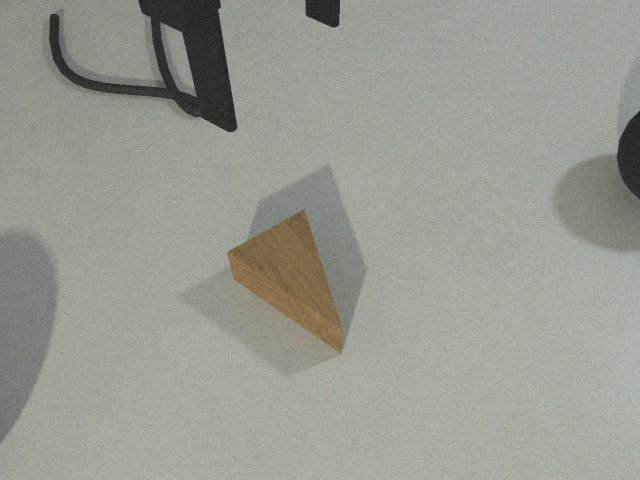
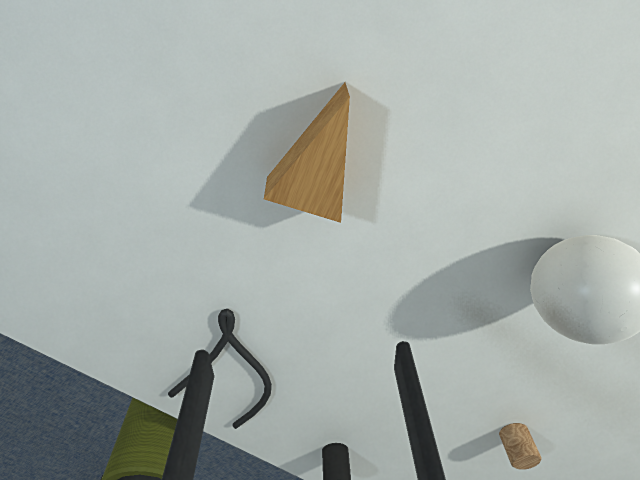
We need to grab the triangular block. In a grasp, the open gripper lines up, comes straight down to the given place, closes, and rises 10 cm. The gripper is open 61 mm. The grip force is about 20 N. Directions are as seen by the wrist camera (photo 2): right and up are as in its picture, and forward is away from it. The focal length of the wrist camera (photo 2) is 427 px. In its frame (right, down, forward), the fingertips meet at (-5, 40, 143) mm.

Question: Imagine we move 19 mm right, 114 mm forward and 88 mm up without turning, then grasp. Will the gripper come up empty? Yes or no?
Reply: Yes

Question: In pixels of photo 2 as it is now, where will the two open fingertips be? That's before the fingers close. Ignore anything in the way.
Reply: (292, 160) and (393, 157)
